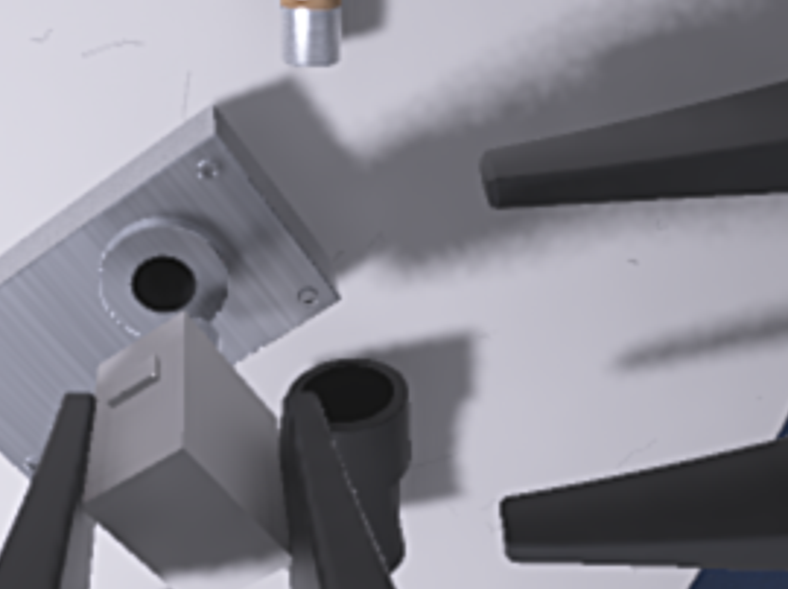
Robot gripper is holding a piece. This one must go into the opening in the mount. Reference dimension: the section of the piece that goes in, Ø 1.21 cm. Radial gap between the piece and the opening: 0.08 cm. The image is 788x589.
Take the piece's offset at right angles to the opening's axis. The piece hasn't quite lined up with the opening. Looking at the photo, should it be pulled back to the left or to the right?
It should be pulled back to the left.
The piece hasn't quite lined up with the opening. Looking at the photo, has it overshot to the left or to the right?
It has overshot to the right.
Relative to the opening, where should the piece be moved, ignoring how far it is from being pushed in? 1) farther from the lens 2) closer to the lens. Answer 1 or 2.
2
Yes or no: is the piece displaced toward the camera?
No
